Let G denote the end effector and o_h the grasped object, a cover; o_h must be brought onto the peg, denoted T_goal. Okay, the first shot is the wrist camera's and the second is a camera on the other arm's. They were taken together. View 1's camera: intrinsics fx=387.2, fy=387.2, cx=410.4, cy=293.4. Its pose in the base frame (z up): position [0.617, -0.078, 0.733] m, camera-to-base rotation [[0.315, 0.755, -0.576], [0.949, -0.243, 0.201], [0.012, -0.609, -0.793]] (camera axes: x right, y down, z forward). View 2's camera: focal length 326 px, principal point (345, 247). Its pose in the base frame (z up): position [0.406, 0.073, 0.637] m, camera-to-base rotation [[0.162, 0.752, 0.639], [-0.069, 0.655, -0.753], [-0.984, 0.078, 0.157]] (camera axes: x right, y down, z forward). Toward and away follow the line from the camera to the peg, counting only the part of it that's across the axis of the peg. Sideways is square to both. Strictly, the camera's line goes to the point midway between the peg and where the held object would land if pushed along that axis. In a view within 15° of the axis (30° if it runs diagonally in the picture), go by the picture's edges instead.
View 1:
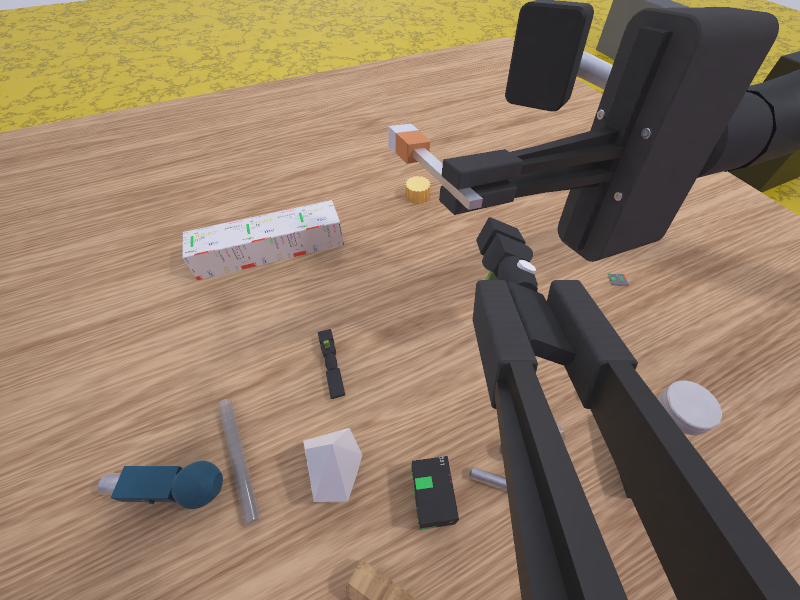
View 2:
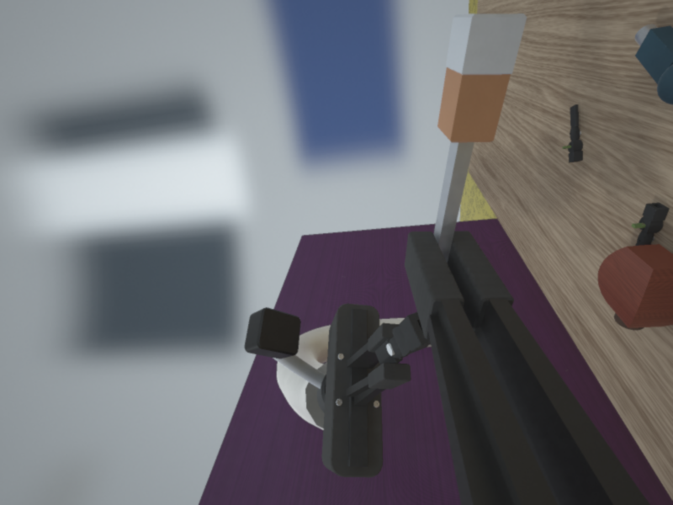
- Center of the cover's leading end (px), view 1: (496, 234)
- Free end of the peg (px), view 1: (475, 204)
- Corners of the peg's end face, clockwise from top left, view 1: (469, 201), (482, 198), (481, 207), (468, 209)
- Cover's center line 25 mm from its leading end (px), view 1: (510, 265)
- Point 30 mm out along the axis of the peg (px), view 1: (517, 241)
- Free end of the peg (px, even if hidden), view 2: (431, 293)
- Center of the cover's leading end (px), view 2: (425, 325)
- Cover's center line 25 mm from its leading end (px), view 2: (405, 341)
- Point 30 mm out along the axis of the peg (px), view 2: (420, 345)
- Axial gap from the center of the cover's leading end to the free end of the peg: 21.6 mm
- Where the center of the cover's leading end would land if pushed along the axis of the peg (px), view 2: (432, 287)
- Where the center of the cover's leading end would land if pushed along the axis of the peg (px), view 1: (468, 208)
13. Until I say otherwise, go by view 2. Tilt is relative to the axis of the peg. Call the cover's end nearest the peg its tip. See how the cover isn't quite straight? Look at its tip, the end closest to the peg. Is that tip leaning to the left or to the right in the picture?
Right
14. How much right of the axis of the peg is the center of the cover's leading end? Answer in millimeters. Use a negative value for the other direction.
0.1
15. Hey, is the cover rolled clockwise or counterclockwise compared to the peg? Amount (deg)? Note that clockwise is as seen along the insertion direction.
23° clockwise
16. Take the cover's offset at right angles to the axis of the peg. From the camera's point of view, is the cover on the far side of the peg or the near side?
The far side
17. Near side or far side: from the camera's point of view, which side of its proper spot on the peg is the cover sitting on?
Far side
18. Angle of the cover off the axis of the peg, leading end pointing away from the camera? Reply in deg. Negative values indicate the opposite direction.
-20
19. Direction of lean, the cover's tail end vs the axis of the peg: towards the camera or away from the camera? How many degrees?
20° away
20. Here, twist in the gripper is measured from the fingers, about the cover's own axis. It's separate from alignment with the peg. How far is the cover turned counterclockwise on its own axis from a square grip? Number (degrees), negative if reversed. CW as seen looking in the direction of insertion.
-23
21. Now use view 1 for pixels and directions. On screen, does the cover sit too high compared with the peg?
No
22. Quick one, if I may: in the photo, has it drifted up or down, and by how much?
Down, 3.1 mm
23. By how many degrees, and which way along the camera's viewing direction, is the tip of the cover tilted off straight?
25° away from the camera
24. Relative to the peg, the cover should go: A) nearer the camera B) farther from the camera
B
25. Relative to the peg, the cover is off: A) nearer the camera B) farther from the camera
A
